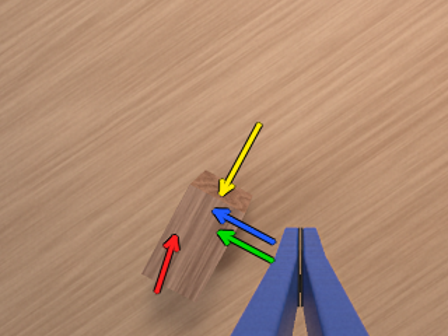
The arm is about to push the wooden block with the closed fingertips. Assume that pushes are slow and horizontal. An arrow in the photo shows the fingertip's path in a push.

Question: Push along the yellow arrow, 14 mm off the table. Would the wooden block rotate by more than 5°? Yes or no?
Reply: No
